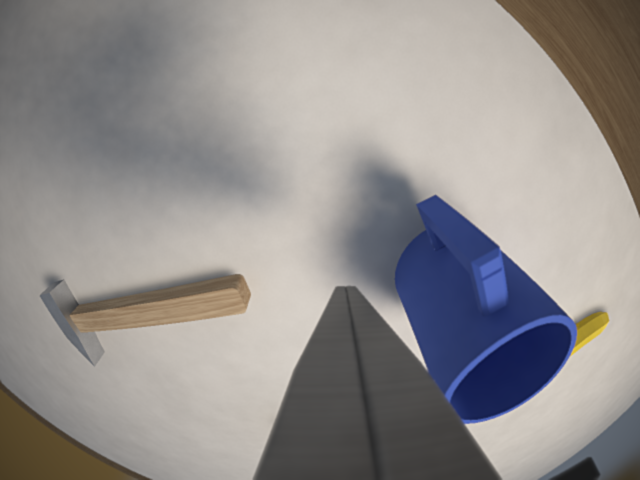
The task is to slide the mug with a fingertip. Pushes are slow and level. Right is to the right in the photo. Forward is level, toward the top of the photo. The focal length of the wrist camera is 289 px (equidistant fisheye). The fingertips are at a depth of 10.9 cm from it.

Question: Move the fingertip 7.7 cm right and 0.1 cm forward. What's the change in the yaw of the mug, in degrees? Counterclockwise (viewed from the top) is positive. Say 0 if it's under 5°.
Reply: -36

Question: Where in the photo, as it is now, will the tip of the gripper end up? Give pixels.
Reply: [513, 280]

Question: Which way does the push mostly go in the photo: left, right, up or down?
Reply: right

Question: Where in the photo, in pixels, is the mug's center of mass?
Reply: [468, 300]

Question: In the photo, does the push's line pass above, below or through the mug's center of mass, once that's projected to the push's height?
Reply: Above it

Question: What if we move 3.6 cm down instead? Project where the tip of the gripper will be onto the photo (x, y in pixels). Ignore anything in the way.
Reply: [338, 248]

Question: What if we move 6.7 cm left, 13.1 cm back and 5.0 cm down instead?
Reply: [247, 386]
